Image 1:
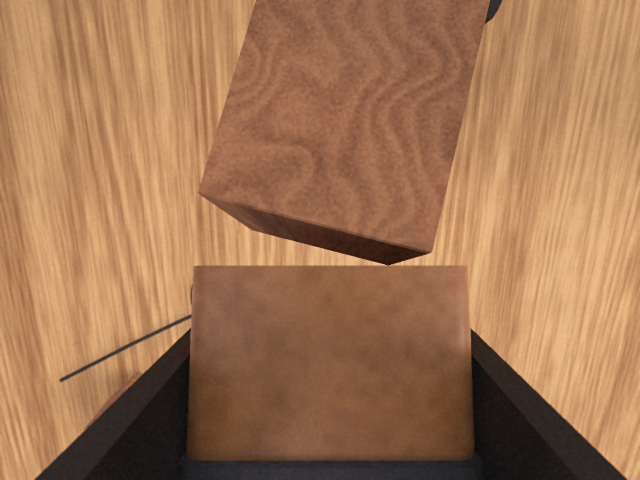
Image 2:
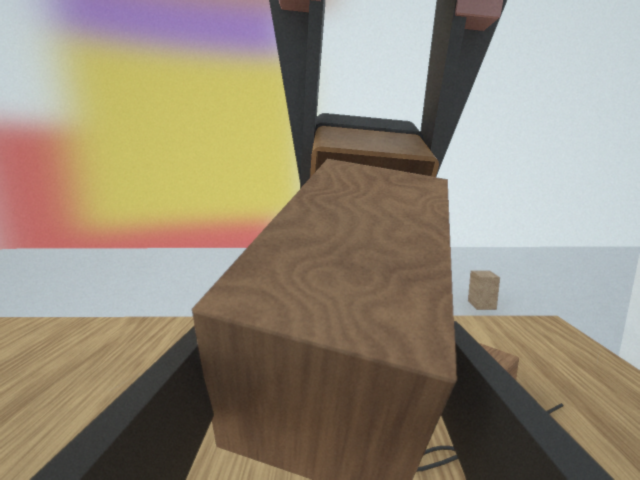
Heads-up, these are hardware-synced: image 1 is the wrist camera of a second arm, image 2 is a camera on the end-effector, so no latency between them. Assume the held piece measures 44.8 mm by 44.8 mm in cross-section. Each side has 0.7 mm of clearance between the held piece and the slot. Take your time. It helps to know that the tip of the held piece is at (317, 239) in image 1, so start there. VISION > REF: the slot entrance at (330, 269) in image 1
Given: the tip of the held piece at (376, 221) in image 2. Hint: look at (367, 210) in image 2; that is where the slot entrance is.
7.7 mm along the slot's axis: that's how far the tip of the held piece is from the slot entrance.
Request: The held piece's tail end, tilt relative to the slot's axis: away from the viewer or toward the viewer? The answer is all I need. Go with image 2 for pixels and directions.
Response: Toward
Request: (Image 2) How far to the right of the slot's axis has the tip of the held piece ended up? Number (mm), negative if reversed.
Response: 2.8
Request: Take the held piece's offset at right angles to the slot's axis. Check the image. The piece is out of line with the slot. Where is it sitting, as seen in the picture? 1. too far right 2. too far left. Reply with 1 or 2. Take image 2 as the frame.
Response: 1
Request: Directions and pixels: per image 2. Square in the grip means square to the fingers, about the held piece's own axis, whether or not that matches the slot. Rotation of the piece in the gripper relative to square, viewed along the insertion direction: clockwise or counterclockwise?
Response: Clockwise
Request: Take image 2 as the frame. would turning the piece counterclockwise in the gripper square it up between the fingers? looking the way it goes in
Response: yes
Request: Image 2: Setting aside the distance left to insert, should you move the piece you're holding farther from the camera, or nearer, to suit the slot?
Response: Nearer
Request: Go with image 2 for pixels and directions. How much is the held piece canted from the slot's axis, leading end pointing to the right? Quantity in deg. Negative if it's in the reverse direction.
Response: 14
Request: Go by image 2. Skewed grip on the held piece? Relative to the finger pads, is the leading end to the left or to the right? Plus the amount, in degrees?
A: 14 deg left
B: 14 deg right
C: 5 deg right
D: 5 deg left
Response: B
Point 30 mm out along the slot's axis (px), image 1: (330, 150)
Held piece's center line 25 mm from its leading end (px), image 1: (342, 145)
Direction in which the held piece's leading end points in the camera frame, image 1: [-0.25, 0.96, -0.10]
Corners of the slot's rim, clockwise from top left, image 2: (316, 150), (435, 161), (410, 259), (309, 251)
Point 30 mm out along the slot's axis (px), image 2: (374, 248)
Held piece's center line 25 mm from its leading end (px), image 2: (365, 253)
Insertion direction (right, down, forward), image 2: [0.01, -0.54, 0.84]
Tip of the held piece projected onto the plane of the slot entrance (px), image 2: (374, 212)
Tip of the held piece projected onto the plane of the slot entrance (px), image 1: (317, 270)
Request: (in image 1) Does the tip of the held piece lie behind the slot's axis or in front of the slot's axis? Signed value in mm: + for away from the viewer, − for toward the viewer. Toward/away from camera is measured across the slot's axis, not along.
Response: 1.1
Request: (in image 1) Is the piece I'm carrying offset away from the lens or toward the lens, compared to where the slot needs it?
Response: It's offset away from the lens.
